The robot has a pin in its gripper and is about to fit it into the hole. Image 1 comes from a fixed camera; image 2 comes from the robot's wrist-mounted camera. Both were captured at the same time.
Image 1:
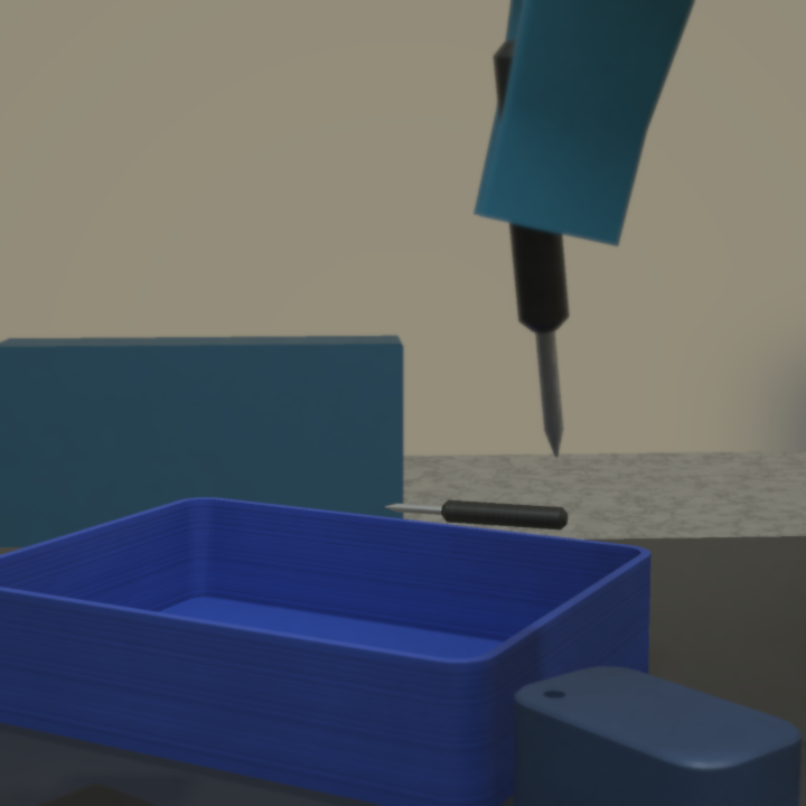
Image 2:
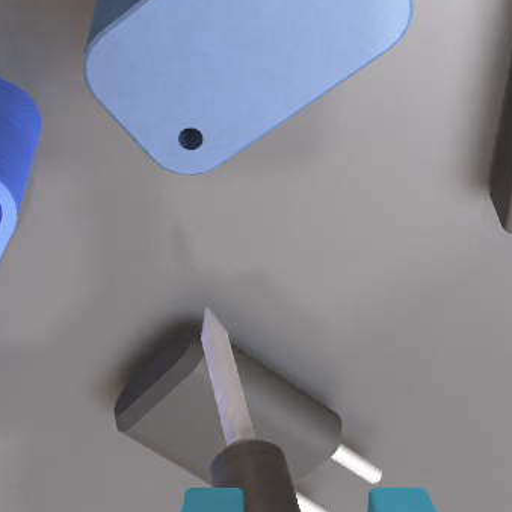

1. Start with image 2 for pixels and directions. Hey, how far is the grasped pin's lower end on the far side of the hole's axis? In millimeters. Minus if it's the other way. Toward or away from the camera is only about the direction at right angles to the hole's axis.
0.4
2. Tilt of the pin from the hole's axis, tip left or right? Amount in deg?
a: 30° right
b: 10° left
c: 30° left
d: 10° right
b
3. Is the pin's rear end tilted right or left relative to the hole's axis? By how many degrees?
10° right
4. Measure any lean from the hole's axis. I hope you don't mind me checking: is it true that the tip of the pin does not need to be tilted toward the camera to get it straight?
Yes
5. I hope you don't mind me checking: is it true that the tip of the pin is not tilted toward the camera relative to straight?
No
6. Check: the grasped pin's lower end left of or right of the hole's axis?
right
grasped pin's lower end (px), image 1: (556, 456)
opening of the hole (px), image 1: (554, 694)
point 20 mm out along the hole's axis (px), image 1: (555, 587)
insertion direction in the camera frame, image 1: [0.00, 0.99, 0.14]
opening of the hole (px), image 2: (190, 139)
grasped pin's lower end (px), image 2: (207, 308)
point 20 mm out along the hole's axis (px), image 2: (188, 205)
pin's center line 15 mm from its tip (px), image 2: (229, 396)
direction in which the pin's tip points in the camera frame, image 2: [-0.18, -0.68, 0.71]
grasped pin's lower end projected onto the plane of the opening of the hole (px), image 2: (208, 141)
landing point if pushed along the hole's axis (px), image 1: (553, 699)
